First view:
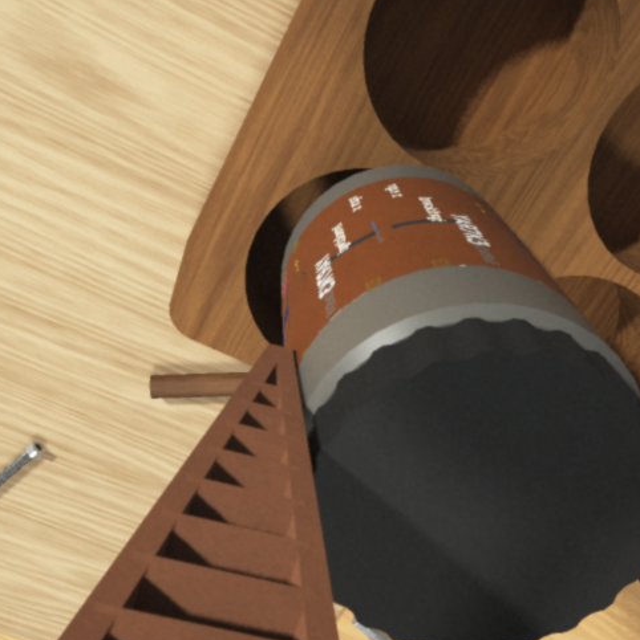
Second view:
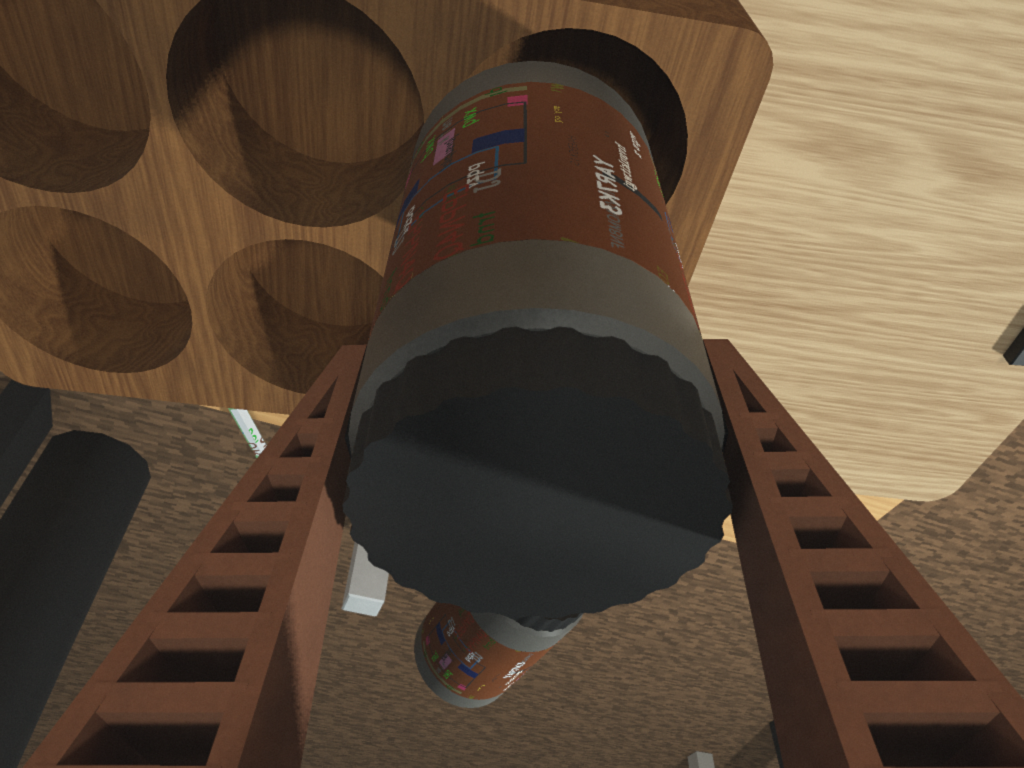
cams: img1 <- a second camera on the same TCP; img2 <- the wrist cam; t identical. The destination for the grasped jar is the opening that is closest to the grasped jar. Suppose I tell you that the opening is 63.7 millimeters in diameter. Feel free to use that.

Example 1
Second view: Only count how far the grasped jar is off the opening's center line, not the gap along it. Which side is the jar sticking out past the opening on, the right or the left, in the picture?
left

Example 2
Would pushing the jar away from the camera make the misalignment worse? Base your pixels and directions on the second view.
Yes
